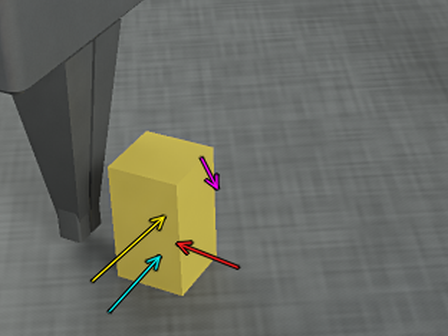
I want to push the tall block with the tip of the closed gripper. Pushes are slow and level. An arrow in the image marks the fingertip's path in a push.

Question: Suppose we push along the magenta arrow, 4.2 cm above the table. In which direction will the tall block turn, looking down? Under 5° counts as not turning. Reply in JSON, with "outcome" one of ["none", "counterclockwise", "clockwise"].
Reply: {"outcome": "clockwise"}
